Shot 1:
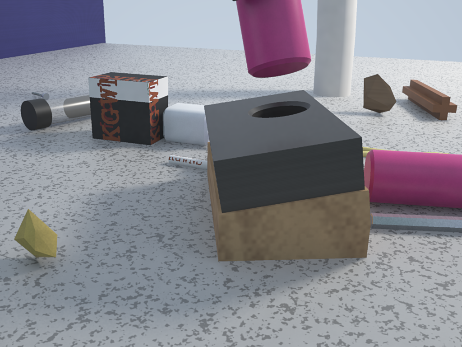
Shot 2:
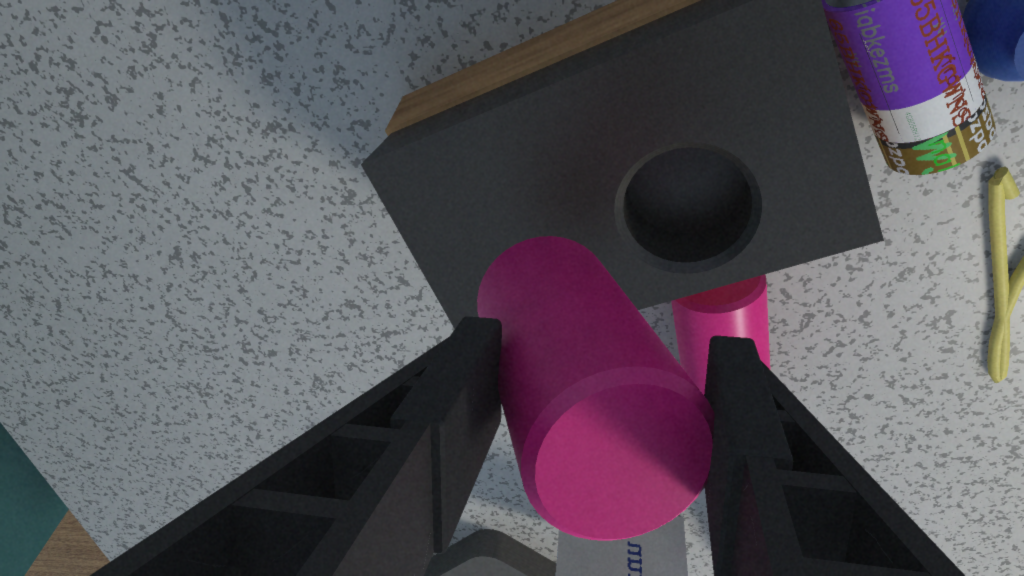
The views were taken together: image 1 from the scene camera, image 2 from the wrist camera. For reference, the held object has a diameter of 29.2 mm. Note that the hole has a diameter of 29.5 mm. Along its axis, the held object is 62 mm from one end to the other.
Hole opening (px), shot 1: [278, 109]
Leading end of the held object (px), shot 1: [280, 70]
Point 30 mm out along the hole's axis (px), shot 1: [272, 51]
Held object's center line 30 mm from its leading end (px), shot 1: [269, 5]
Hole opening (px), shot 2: [686, 211]
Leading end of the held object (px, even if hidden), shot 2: [542, 297]
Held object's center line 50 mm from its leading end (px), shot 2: [603, 420]
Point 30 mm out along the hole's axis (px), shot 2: [689, 274]
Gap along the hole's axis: 25.5 mm
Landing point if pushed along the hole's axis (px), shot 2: [558, 244]
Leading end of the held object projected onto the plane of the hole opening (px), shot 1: [285, 124]
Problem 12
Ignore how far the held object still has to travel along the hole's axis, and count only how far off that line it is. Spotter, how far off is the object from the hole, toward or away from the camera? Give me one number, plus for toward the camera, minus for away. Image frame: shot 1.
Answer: +31.7 mm
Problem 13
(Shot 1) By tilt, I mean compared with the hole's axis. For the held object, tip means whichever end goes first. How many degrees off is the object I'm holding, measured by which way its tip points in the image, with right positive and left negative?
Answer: 4°
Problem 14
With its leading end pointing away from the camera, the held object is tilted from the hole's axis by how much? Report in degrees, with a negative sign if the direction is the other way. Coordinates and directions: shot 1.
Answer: -21
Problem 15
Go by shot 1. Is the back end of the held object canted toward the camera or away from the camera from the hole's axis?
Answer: Away
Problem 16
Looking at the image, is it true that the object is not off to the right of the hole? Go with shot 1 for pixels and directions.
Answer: No
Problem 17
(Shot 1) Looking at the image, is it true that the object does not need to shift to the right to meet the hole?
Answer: Yes
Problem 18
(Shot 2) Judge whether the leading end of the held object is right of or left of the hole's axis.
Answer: Left
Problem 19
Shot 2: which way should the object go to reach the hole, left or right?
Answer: right
